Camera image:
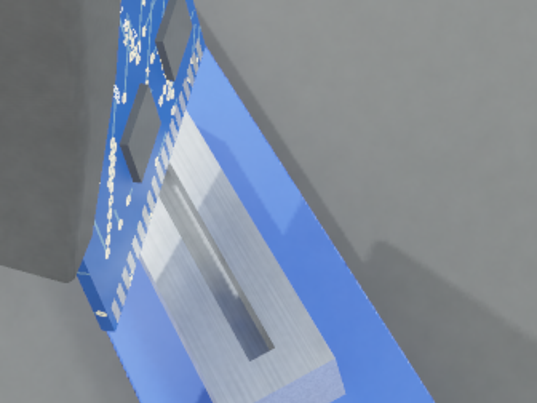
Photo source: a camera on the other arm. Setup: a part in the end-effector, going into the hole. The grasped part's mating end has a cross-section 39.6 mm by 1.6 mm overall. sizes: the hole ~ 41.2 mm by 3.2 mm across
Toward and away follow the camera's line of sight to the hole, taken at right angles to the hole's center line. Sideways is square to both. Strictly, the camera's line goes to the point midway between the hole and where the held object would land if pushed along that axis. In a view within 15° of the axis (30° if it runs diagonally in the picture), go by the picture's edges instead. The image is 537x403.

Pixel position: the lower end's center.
(157, 180)

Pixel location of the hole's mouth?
(193, 231)

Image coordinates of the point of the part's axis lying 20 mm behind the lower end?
(124, 86)

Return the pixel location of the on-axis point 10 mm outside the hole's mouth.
(174, 177)

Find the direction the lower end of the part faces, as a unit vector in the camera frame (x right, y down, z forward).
[0.01, 0.65, 0.76]

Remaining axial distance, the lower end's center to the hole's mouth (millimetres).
4.1 mm

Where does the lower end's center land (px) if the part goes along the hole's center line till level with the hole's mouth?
(165, 202)

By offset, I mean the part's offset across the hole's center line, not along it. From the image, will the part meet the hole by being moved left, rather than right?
No

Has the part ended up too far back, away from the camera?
Yes

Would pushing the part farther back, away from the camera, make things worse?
Yes

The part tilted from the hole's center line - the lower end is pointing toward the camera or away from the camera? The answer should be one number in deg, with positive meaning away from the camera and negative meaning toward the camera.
10

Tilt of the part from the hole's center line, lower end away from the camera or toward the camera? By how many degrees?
away, 10°

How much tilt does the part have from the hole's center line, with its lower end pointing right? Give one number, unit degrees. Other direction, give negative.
-1

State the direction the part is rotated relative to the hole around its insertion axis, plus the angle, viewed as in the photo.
clockwise, 39°
